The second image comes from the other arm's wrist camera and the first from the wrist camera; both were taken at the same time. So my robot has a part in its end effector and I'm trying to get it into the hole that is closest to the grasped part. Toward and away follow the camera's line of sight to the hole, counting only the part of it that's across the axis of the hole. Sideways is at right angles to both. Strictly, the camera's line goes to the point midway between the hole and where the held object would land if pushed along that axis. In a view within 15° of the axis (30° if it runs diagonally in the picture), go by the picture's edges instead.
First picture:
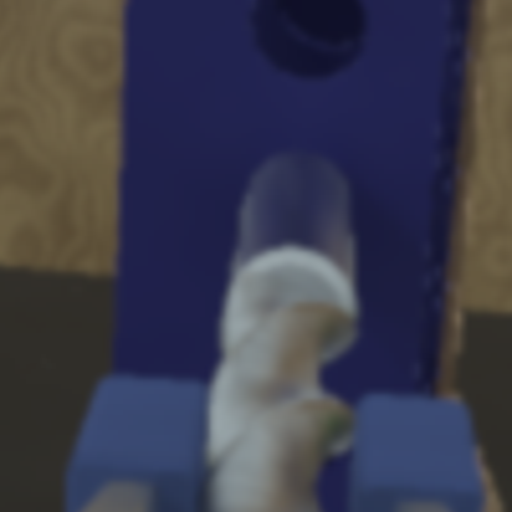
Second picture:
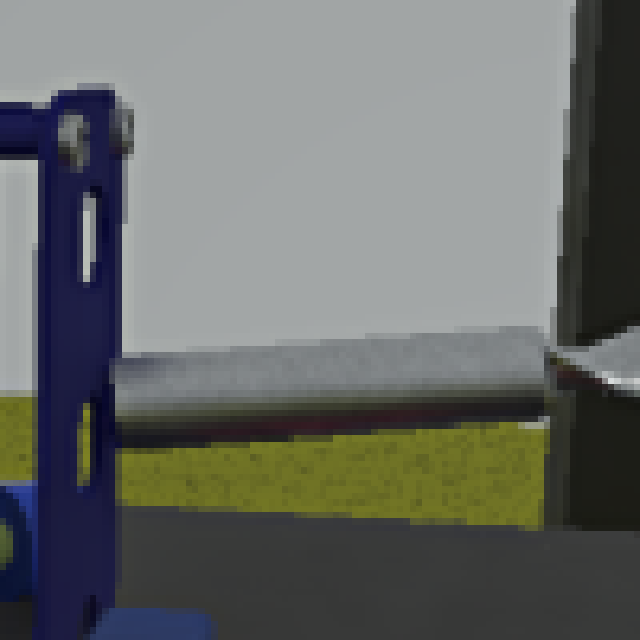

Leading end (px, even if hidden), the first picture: (298,200)
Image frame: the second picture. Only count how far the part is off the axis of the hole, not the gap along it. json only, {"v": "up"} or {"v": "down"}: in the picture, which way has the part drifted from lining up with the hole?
{"v": "up"}
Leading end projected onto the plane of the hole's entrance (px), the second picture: (93,403)
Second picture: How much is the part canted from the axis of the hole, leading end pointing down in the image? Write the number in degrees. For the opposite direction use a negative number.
8.6
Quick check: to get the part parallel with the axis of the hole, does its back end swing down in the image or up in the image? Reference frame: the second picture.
Down
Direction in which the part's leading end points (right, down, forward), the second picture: [-0.99, 0.09, -0.13]
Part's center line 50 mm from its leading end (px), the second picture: (506,375)
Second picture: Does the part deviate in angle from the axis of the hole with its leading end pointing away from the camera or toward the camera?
Toward
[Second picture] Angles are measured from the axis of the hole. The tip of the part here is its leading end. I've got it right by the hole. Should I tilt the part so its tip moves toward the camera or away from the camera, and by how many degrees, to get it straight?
Tip away from the camera, 7.2°
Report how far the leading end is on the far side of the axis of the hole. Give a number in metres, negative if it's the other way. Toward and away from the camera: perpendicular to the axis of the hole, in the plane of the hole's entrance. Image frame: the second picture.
-0.0005
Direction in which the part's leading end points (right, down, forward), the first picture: [-0.05, -0.26, 0.96]
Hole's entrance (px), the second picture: (91,447)
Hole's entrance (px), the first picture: (294,239)
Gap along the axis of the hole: 0.0020 m
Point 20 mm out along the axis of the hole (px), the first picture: (263,295)
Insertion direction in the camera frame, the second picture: [-1.00, -0.07, -0.02]
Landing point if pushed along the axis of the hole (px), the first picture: (301,195)
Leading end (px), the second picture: (109,405)
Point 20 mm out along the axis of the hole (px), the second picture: (251,459)
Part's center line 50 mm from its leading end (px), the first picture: (291,301)
